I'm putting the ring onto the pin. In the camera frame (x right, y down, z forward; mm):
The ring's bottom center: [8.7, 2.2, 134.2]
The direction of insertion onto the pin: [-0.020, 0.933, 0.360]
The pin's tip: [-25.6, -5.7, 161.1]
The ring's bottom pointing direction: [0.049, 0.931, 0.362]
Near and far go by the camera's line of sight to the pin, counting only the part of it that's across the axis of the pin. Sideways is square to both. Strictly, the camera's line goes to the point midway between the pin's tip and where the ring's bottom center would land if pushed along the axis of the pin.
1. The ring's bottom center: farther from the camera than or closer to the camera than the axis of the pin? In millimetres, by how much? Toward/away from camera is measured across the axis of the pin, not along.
Closer, 29.7 mm

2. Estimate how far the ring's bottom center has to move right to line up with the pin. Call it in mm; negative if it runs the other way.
-32.6

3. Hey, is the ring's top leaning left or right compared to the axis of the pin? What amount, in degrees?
Left, 4°
